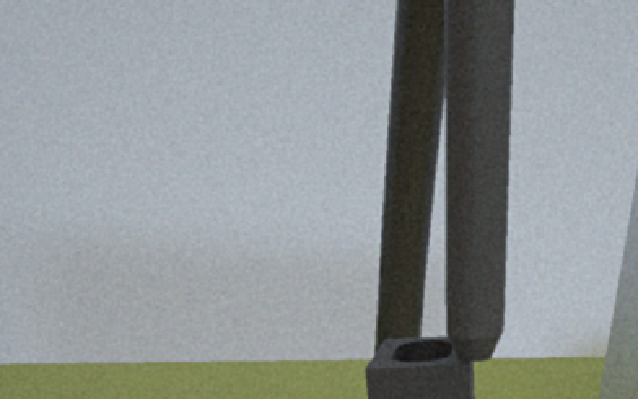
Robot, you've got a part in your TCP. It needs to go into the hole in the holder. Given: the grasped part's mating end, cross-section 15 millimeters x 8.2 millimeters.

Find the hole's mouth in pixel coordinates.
(423, 350)

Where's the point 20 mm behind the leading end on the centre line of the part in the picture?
(477, 210)

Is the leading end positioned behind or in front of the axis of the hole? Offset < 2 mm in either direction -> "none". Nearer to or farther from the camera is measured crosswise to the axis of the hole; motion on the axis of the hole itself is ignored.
in front

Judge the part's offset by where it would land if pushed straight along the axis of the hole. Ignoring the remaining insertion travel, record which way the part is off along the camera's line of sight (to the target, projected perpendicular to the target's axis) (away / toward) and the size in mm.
Toward, 6 mm

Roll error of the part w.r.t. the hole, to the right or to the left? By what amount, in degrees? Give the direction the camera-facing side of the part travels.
3° left

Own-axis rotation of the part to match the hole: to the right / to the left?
right

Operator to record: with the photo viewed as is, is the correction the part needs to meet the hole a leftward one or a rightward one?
Leftward

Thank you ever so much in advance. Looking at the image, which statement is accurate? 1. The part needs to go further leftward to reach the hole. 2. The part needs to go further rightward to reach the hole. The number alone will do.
1

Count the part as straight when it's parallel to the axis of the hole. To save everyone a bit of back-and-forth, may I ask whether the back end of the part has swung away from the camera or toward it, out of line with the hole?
Toward

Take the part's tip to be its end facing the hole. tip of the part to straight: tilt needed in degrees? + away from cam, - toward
-2°

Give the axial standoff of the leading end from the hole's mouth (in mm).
0

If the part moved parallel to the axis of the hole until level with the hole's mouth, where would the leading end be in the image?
(475, 356)

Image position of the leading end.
(475, 354)

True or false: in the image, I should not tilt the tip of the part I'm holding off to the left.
True
